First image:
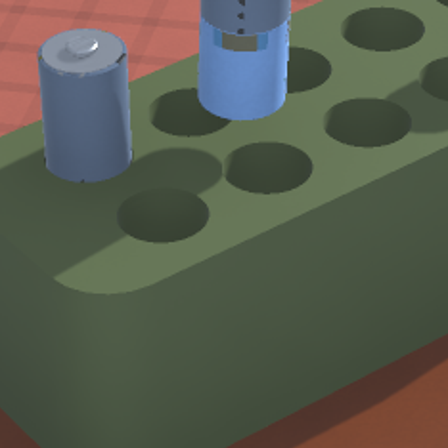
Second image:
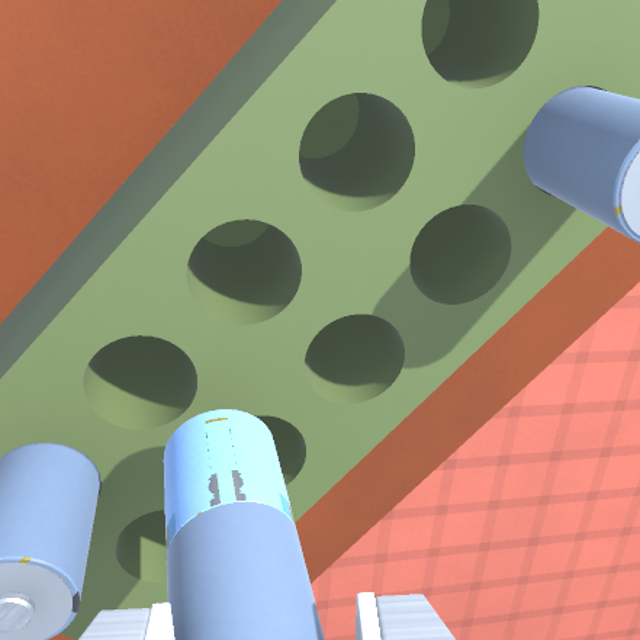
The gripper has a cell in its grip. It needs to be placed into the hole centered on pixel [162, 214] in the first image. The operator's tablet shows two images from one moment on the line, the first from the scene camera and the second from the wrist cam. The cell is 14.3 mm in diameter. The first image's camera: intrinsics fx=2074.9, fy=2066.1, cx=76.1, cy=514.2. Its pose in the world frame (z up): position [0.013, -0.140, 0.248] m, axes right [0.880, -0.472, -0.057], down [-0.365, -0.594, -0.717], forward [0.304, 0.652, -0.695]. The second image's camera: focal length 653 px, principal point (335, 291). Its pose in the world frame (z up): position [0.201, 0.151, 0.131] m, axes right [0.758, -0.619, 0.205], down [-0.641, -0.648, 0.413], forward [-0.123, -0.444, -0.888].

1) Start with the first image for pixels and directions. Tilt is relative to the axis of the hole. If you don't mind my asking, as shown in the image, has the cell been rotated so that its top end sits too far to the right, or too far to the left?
Its top end sits 2.1° too far to the right.
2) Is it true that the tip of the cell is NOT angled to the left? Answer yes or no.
no
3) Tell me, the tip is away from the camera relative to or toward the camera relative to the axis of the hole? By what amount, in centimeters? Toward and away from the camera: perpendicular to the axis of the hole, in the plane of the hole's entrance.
away, 2.11 cm
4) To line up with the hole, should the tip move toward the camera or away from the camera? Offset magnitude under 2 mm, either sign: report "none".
toward
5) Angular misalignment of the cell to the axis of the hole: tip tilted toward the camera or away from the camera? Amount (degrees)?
away, 2.4°
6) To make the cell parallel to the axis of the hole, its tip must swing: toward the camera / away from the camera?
toward
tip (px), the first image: (241, 96)
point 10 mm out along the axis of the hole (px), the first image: (160, 162)
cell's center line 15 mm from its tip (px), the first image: (244, 17)
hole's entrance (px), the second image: (166, 547)
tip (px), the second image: (219, 452)
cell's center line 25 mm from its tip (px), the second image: (243, 618)
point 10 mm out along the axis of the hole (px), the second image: (164, 601)
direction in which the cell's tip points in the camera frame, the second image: [-0.25, -0.44, 0.86]
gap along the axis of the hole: 0.80 cm
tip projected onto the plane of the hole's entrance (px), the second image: (217, 416)
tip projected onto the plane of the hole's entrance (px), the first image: (241, 137)
